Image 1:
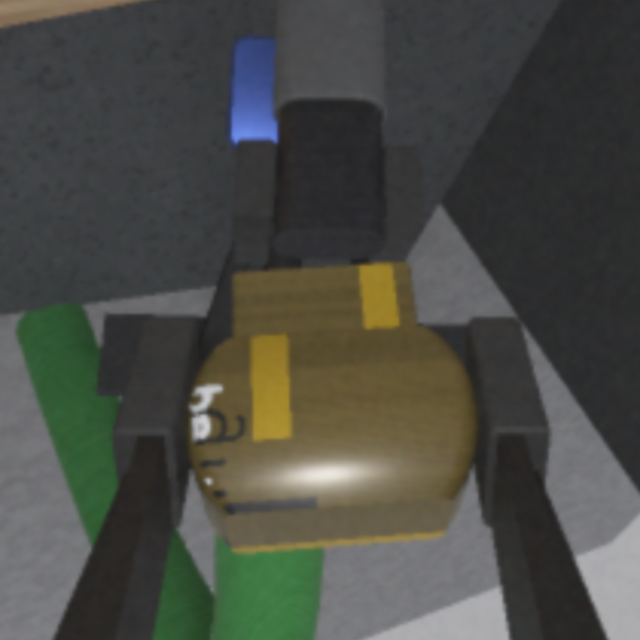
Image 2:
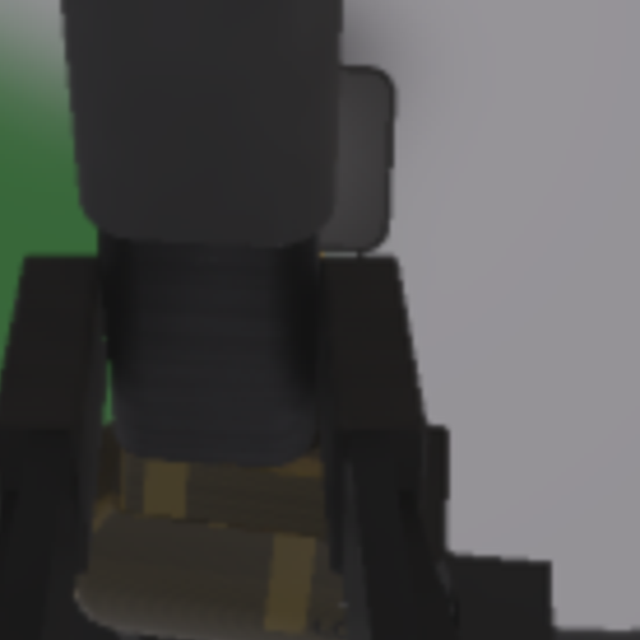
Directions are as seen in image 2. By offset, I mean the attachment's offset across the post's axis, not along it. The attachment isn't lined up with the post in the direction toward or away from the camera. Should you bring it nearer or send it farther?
Nearer
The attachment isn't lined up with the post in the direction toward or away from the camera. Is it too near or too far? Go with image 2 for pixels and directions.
Too far
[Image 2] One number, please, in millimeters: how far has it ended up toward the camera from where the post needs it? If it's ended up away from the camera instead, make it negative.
-19.1 mm
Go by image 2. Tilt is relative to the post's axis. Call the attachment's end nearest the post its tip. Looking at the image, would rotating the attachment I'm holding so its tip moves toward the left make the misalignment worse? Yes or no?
No
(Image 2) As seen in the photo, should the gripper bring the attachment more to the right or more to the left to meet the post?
It should bring it more to the left.
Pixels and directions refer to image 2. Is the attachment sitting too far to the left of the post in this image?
No
